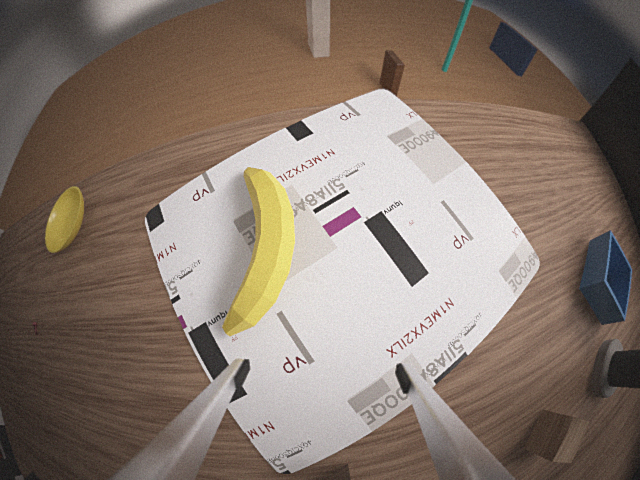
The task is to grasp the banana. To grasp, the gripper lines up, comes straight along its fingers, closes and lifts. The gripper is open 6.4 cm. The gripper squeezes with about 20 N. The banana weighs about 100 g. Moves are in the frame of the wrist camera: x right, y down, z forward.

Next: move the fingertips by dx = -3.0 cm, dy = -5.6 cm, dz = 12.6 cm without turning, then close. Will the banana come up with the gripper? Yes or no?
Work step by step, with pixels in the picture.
Open fingertips: (253, 238) and (323, 240)
Their height above the table: 0.5 cm
Way in: clear.
The fingers overlap it by 2.9 cm from their tips.
Width at the pads: 3.5 cm
Once gripped, the pads press on it head-on.
Weight: about 100 g
Center of mass: (264, 241)
The pads can hold that.
Answer: Yes

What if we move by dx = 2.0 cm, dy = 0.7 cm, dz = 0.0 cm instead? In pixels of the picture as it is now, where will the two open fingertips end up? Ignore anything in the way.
(295, 380) and (433, 376)

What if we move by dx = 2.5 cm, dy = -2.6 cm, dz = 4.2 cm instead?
(309, 290) and (417, 291)
